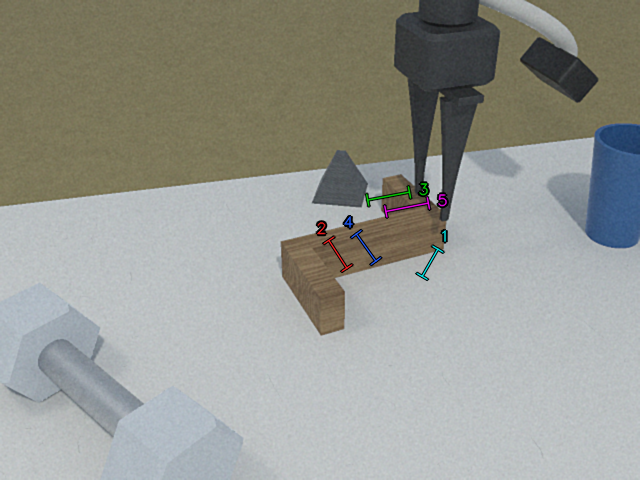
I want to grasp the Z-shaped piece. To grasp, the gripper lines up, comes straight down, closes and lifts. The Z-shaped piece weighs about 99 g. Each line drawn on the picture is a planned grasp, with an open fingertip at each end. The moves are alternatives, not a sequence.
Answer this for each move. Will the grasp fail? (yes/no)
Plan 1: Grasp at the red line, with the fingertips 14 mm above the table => no
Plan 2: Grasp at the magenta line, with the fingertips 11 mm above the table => no
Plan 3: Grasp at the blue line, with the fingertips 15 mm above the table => no
